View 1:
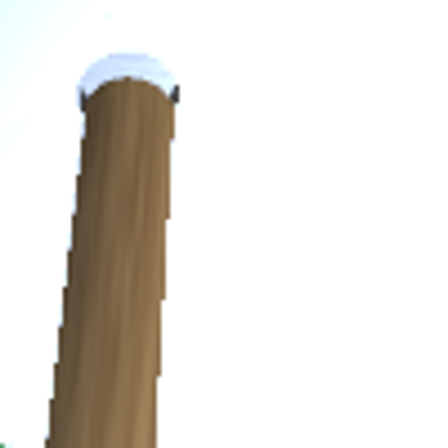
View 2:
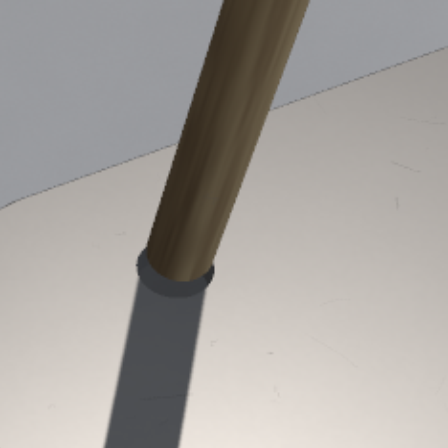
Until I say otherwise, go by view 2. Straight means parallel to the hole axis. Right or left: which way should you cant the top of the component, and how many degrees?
Left, 3.8 degrees
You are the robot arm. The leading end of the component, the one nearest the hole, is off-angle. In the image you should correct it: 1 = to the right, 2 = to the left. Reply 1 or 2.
1
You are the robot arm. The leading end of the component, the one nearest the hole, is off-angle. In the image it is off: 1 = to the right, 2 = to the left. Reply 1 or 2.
2
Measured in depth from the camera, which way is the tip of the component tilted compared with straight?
Away from the camera
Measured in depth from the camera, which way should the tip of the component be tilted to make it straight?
Toward the camera
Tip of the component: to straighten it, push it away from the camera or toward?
Toward
